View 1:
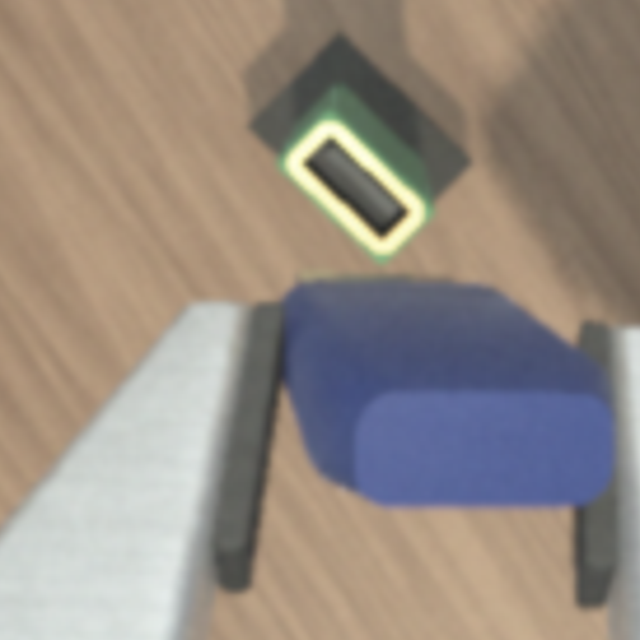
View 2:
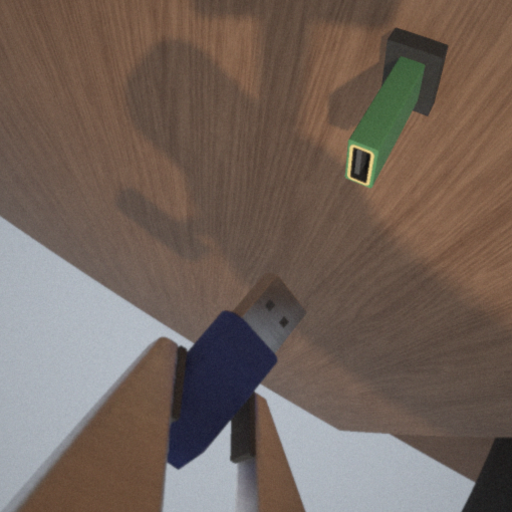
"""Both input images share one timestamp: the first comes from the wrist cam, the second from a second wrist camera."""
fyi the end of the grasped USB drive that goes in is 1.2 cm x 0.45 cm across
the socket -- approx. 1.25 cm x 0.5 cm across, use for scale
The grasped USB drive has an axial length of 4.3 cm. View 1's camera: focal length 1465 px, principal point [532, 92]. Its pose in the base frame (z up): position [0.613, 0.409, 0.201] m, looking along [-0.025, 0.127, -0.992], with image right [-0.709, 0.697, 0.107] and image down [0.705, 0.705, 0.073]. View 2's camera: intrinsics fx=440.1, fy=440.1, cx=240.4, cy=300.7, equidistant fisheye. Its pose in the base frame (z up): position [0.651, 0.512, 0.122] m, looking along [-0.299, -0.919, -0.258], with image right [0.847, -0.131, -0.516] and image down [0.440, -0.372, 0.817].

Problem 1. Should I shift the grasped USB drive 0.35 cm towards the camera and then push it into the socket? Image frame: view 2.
No. That move goes the wrong way. Swing the grasped USB drive's back end 7.7° right, pivoting on its tip. Turn it 40.8° clockwise, as seen from its back end. Move the grasped USB drive 0.35 cm away from the camera. Then push it straight in.
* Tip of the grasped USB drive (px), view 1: [372, 302]
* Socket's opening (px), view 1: [356, 187]
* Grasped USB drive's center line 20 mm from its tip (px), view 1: [413, 355]
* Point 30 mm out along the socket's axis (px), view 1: [351, 237]
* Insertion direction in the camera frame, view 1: [-0.11, -0.07, 0.99]
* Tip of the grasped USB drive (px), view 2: [286, 292]
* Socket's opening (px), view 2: [360, 165]
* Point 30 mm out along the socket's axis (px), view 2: [307, 255]
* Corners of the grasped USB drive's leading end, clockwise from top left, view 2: [265, 271], [277, 273], [308, 312], [295, 309]
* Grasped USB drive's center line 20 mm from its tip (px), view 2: [227, 364]
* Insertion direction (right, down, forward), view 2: [0.52, -0.82, 0.26]
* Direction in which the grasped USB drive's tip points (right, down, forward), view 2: [0.62, -0.73, 0.27]
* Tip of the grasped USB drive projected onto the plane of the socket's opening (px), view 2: [364, 158]
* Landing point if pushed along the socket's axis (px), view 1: [372, 216]

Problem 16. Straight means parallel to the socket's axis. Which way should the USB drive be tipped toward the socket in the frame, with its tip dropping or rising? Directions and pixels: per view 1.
rising
